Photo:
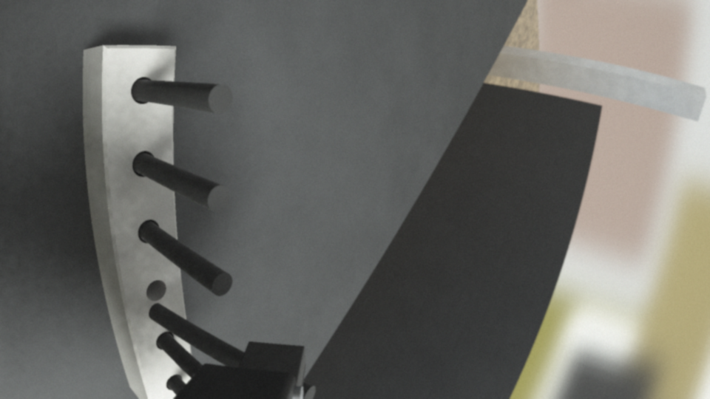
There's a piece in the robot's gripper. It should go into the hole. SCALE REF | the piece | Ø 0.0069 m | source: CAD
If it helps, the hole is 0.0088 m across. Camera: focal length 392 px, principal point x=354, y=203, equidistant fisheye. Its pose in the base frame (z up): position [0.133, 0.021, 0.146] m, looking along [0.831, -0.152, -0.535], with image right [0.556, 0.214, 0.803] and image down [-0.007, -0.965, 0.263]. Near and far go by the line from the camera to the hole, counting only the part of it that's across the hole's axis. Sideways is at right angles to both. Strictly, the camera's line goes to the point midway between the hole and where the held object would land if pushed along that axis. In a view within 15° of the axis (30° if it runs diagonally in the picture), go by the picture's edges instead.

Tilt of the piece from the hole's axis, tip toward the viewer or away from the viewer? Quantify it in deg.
Toward, 6°
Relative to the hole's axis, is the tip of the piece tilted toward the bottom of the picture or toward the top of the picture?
Down
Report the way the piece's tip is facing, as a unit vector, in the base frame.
[-0.18, -0.03, -0.98]
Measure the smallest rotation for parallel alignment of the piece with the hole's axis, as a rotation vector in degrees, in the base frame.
[2, -10, 0]
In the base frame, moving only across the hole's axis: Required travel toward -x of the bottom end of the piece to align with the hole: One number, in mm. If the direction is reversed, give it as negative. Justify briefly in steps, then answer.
Move toward the bottom of the picture ≈ -6.0 mm, along [-0.73, -0.69, 0.00]
Move away from the viewer ≈ -2.7 mm, along [0.69, -0.73, 0.00]
x: -6.0 × -0.73 + -2.7 × 0.69 = 2.5 mm
Answer: -2.5
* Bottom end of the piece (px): x=155, y=311
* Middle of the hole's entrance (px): x=156, y=290
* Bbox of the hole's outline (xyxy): [146, 280, 166, 301]
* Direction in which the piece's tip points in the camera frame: [-0.89, -0.23, 0.38]
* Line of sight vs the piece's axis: 46°
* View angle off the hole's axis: 38°
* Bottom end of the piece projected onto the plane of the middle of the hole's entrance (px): x=150, y=305
